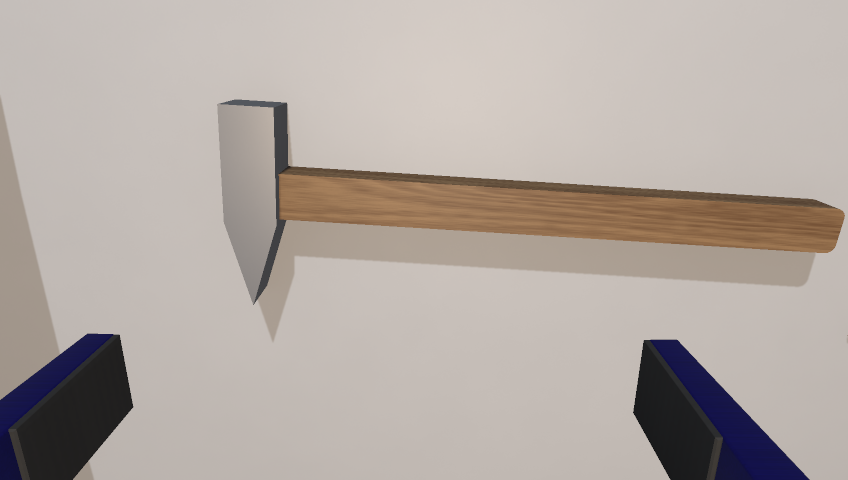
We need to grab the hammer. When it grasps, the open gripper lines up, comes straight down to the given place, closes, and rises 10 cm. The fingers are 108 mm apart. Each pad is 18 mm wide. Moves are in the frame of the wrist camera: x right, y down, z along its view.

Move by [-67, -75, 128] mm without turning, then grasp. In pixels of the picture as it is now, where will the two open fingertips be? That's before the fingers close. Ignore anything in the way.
[129, 133] and [373, 135]

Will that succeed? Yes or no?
Yes
